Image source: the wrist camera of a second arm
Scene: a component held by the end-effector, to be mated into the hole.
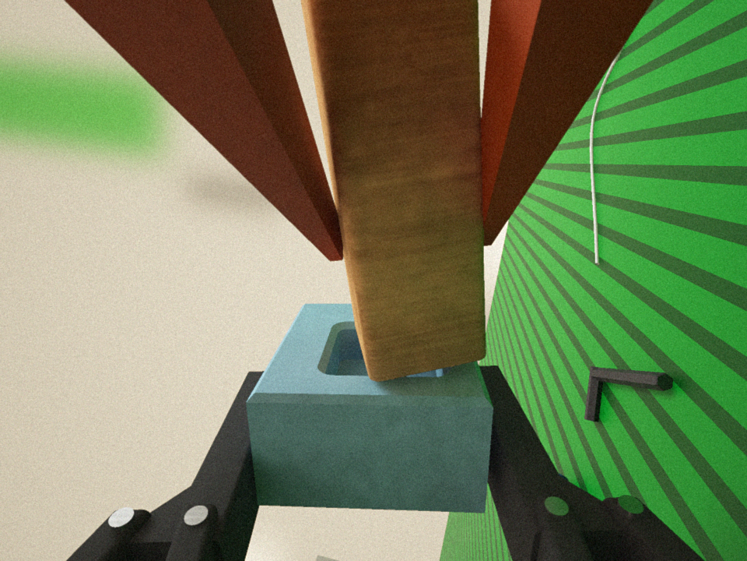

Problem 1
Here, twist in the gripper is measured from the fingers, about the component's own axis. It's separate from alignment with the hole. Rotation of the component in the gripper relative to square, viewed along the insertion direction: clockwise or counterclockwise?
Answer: Counterclockwise
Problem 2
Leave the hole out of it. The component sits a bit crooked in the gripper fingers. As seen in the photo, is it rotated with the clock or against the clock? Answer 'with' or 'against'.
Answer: against
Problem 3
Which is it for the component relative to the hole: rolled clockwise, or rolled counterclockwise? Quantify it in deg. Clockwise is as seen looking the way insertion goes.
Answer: counterclockwise, 13°
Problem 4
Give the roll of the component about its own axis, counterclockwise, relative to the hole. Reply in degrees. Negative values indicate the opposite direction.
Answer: 13
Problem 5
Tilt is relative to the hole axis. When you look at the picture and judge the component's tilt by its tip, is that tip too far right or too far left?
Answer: The tip is too far right.
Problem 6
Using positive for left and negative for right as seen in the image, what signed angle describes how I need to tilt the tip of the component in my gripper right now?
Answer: 6°
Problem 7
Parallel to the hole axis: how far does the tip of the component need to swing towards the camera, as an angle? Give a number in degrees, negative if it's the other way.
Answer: 8
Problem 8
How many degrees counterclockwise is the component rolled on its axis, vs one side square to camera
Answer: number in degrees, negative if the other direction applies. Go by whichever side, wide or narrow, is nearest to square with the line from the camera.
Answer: 11
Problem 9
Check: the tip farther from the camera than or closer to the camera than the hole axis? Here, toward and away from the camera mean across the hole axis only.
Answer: closer
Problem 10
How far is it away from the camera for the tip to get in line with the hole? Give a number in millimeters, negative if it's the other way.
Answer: 4.9
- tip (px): [415, 340]
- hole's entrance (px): [385, 345]
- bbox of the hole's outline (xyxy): [323, 323, 444, 373]
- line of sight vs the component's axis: 57°
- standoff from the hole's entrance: 4.0 mm
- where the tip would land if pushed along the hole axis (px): [415, 353]
